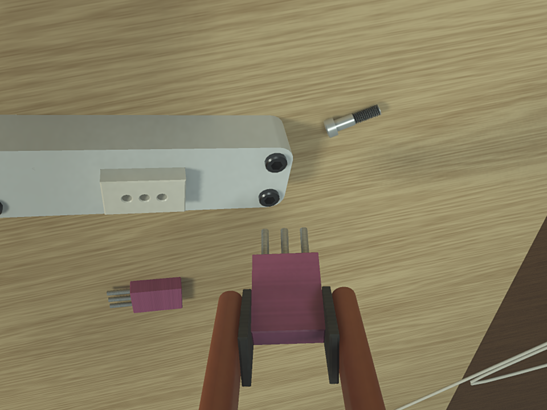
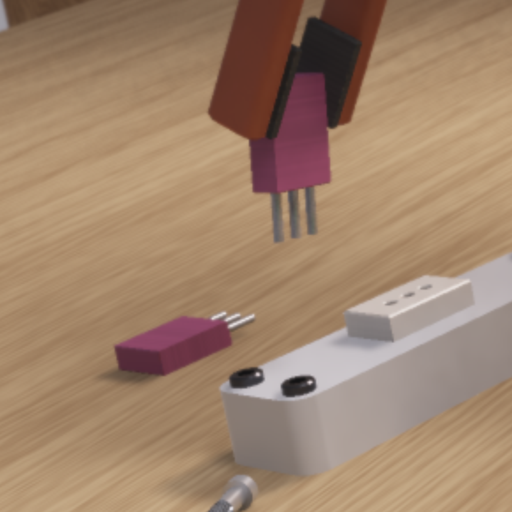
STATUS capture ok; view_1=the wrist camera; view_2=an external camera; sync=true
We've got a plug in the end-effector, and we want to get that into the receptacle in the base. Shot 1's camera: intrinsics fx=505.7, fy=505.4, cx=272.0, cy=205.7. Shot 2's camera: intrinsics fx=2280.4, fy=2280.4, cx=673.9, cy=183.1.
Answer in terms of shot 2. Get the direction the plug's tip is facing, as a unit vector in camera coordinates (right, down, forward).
[0.05, 0.99, 0.12]

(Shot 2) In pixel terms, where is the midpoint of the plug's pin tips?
(296, 237)

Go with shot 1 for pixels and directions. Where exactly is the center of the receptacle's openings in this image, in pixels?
(144, 198)

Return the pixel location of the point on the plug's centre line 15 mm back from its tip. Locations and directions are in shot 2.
(290, 160)

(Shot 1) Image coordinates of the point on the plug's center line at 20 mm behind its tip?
(286, 295)

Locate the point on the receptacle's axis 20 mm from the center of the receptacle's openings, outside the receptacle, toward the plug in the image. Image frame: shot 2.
(390, 203)

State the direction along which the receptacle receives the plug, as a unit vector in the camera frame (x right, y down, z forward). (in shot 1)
[-0.18, -0.74, 0.65]

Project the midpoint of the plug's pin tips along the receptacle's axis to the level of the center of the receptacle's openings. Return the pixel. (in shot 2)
(320, 358)

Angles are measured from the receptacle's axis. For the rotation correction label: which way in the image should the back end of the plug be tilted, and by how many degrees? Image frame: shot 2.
Left, 7°

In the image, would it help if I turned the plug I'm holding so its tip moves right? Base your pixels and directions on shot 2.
Yes

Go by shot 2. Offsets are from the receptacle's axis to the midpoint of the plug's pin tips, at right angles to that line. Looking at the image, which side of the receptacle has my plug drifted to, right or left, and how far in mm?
Left, 19.5 mm

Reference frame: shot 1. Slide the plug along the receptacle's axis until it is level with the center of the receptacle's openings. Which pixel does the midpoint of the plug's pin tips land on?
(268, 165)

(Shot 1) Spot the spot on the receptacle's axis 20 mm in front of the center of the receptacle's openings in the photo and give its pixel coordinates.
(145, 252)

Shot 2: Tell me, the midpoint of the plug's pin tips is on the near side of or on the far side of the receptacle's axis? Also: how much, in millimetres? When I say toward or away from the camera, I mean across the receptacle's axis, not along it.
32.4 mm to the near side

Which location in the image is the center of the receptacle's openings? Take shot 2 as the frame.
(407, 295)

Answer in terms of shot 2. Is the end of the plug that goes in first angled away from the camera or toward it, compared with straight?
toward

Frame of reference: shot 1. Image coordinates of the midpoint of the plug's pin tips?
(284, 230)

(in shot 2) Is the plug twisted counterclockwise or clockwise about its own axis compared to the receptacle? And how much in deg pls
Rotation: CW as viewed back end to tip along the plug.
11° counterclockwise

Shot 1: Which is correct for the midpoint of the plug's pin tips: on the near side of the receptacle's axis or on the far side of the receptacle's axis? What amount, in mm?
7.2 mm to the near side

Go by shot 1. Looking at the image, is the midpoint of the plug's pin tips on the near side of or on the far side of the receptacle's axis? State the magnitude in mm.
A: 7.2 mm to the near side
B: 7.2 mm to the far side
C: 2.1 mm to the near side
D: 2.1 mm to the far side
A
